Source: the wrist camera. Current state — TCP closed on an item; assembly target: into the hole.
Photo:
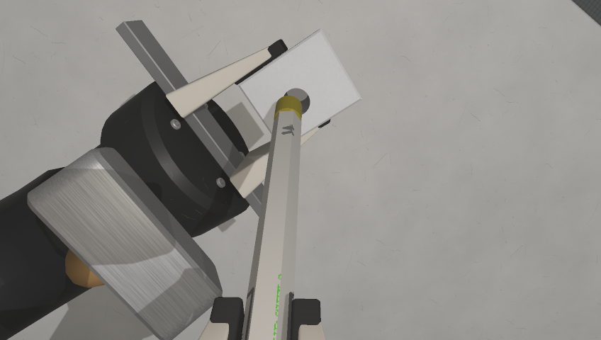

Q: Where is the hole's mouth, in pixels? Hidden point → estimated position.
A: [296, 102]
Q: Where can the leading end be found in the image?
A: [289, 106]
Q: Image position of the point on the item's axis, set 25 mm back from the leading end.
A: [285, 142]
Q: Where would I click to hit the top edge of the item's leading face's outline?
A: [288, 96]
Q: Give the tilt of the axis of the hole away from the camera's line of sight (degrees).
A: 9
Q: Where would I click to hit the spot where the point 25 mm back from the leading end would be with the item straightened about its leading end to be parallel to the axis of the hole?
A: [286, 119]
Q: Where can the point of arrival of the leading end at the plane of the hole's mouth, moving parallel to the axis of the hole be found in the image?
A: [289, 104]
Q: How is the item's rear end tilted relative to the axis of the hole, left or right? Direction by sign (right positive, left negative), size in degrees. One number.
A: -1
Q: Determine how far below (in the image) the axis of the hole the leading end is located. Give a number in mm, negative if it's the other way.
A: +1.0
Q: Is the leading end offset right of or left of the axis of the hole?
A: left
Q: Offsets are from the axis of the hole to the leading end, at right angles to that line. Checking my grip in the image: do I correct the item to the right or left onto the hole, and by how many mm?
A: Right, 2.7 mm
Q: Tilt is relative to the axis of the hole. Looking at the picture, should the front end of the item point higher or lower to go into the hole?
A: lower
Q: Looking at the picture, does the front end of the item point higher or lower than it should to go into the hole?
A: higher
